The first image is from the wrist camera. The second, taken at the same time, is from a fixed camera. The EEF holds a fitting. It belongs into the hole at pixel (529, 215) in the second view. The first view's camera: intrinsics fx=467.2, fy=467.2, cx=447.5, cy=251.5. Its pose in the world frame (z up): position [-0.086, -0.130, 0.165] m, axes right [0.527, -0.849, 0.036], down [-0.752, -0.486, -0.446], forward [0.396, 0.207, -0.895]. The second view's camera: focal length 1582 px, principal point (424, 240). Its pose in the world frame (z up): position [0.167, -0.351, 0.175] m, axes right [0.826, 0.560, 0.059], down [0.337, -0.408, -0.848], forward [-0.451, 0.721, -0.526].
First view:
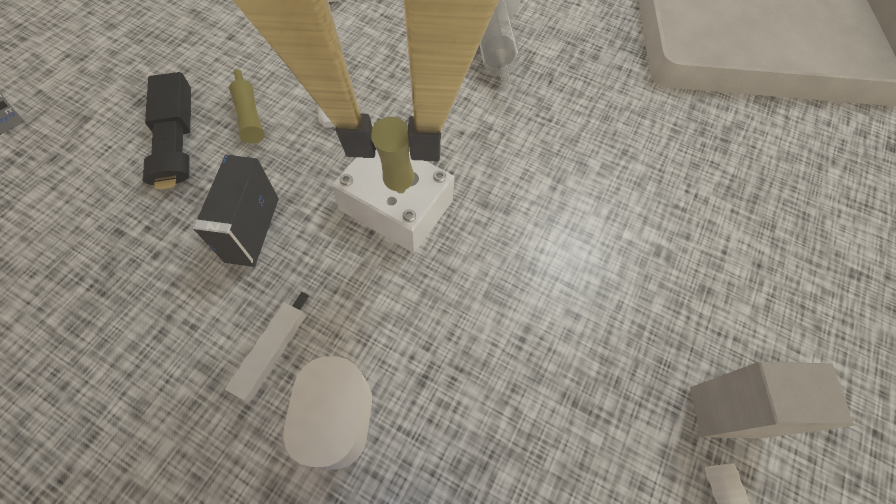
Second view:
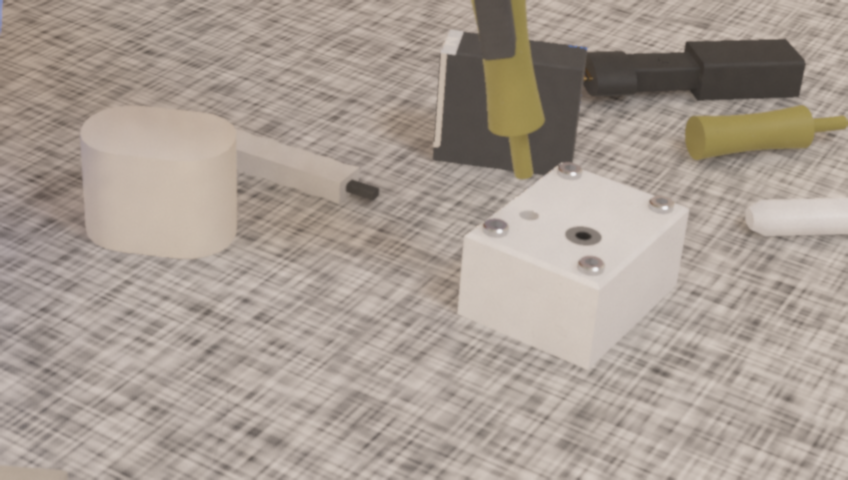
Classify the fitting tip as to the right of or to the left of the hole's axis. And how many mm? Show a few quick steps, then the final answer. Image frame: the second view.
Bottom at (524, 175), hole at (529, 215)
Gap along the axis ≈ 14.3 mm
Pushed straight in, it lands at (518, 225)
Its miss has a component of 9.4 px left
Scale that way ≈ 4.02 px/mm
Offset = 9.4 / 4.02 = 2.3 mm
Answer: 2.3 mm left

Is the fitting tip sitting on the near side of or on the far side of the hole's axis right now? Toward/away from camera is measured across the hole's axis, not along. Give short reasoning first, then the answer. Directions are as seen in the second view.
The second view: bottom at (524, 175), hole at (529, 215)
The first view: bottom at (400, 189), hole at (391, 201)
Let g be the gap along the axis, d the offset away from the second view's camera, and s the offset to the right in the second view
s ≈ -2.3 mm
In the second view it looks 9.5 mm out along the axis: 0.86 g + 0.51 d = 9.5
In the first view it looks 4.9 mm across the axis (right is positive): -0.97 d + 0.23 s = 4.9
Solving: g = 14.4 mm, d = -5.6 mm
Answer: Near side

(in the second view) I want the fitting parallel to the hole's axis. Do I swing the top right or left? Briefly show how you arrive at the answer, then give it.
Bottom at (524, 175)
20 mm back along its center line: (513, 101)
If it were straight, that would be at (531, 101)
The difference has a component of 18.3 px left
At about 4.23 px/mm, that's 18.3 / 4.23 = 4.3 mm
Its top leans asin(4.3 / 20) = 12° that way, so its bottom points right
Answer: Right
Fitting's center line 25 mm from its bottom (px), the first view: (396, 165)
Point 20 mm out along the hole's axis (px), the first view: (388, 176)
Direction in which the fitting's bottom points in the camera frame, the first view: [-0.03, 0.24, 0.97]
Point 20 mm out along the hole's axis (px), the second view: (536, 144)
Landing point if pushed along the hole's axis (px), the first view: (402, 206)

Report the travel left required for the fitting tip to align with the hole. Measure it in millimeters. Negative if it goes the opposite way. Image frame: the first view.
4.9

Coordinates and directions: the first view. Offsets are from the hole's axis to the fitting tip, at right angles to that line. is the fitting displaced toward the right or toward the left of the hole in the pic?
toward the right
